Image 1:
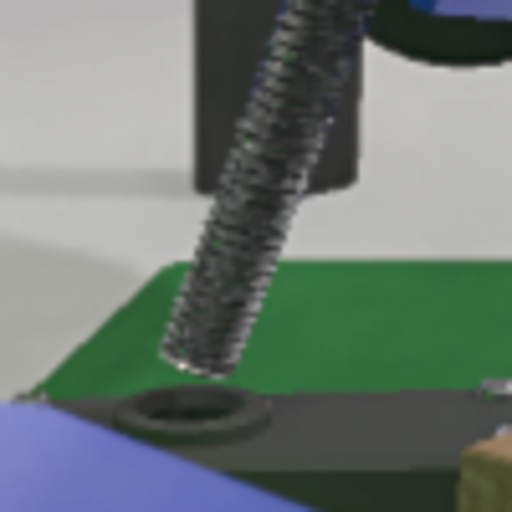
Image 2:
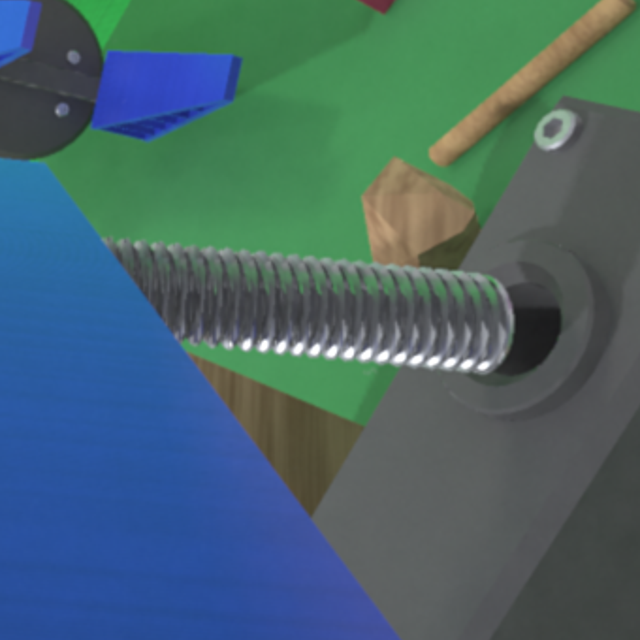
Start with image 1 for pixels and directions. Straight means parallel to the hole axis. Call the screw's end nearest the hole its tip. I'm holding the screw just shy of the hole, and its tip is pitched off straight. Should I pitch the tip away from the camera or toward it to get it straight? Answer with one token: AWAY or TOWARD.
TOWARD
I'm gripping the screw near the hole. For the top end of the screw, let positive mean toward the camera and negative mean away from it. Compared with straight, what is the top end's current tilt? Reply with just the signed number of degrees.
8
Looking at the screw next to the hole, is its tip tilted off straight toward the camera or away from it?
Its tip is tilted off away from the camera.
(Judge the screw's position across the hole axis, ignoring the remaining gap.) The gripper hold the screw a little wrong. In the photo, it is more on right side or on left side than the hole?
Right side
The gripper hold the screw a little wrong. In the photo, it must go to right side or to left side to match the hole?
Left side
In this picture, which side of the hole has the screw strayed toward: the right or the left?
It has strayed toward the right.
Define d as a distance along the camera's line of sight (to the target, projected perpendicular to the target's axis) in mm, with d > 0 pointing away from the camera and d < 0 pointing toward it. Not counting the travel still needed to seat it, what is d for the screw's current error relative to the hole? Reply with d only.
3.5
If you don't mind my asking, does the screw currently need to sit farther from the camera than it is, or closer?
closer
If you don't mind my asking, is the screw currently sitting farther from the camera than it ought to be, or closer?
farther
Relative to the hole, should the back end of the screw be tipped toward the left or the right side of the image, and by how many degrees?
Toward the left side, 19 degrees
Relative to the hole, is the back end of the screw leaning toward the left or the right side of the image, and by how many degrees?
Toward the right side, 19 degrees
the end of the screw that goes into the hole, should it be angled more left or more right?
right
